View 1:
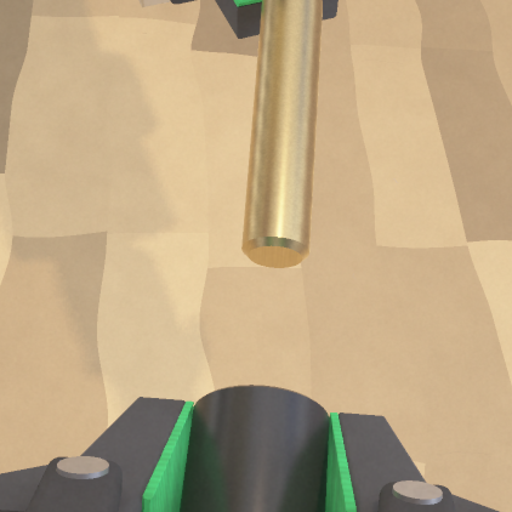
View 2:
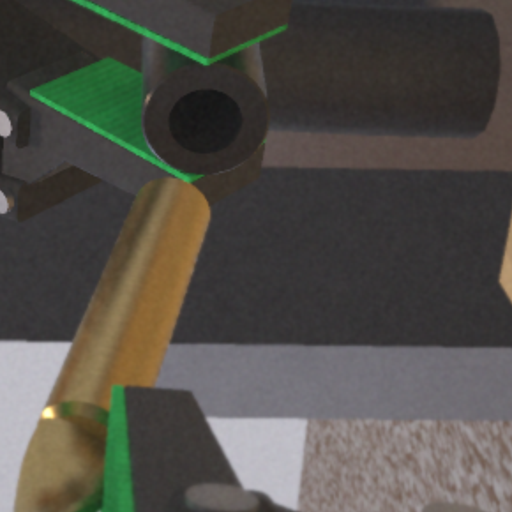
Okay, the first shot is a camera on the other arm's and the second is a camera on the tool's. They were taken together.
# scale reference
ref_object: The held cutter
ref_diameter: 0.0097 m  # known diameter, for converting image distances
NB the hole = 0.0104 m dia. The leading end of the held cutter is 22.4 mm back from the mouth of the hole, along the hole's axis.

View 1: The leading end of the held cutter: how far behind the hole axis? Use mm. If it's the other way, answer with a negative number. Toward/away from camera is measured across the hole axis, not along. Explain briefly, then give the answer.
View 1: leading end at (275, 257), hole at (261, 414)
View 2: leading end at (173, 207), hole at (205, 121)
Let g be the gap along the axis, d the offset away from view 1's camera, and s the offset to the right in view 1
s ≈ -0.1 mm
In view 1 it looks 22.3 mm out along the axis: 0.91 g - 0.42 d = 22.3
In view 2 it looks -4.8 mm across the axis (right is positive): 0.98 d - 0.18 s = -4.8
Solving: g = 22.2 mm, d = -4.9 mm
=> -4.9

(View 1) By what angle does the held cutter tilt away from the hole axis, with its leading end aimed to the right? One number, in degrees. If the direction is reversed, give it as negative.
1

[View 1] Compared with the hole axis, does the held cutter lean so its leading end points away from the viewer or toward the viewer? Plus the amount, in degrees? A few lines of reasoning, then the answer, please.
Leading end at (275, 257)
30 mm back along its center line: (287, 77)
If it were straight, that would be at (288, 105)
The difference has a component of 30.5 px toward the viewer
At about 4.8 px/mm, that's 30.5 / 4.8 = 6.4 mm
Its back end leans asin(6.4 / 30) = 12° that way, so its leading end points away from the viewer
=> 12 deg away
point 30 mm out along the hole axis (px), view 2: (214, 246)
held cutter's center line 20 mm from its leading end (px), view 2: (138, 298)
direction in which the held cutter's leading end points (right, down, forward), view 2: [0.23, -0.54, 0.81]
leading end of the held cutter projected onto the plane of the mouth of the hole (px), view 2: (171, 118)
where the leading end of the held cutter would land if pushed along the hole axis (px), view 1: (262, 398)

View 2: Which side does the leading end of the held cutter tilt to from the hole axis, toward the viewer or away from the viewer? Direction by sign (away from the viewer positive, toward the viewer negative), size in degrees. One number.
3

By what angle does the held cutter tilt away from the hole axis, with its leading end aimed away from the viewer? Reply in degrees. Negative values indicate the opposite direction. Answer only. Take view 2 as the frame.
3

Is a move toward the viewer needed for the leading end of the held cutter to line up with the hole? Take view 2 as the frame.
no

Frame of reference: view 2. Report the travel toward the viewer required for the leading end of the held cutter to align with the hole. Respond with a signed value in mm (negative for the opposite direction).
-0.8
